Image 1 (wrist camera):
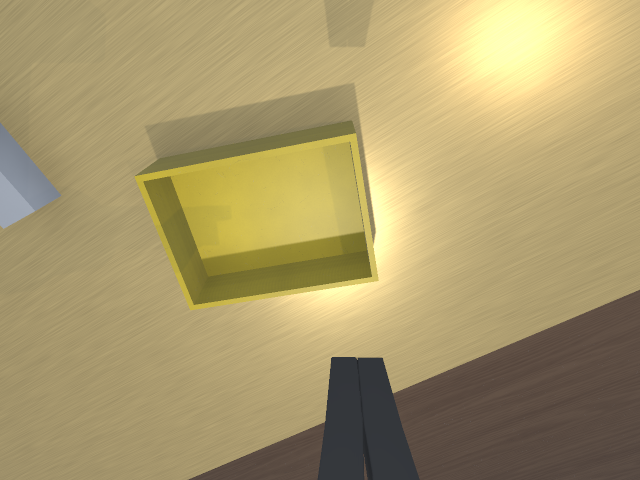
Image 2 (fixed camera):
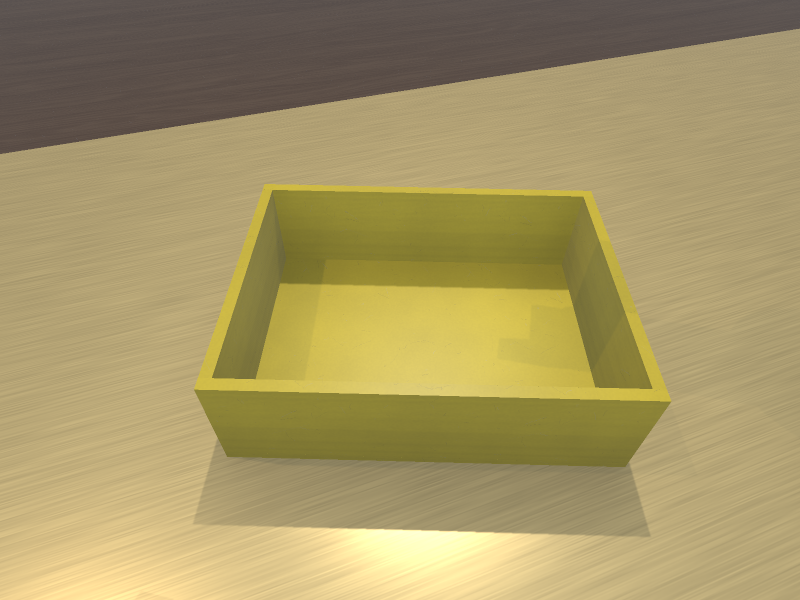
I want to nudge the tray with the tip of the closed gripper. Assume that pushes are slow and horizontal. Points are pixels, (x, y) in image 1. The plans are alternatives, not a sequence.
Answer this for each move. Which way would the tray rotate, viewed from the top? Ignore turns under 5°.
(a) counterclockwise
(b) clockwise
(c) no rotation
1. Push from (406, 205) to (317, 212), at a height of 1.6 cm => c
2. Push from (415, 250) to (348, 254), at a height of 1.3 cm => b
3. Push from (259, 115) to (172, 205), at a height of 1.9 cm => a
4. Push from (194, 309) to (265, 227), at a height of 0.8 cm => b
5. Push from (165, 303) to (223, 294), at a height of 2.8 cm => a
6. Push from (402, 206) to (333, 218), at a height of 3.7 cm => c
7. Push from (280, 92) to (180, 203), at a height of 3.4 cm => a
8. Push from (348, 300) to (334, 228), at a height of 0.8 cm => a
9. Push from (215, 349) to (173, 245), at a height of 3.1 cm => b
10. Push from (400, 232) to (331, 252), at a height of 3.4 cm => b
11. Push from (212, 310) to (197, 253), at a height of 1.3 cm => b
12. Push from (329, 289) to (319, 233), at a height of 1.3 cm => a
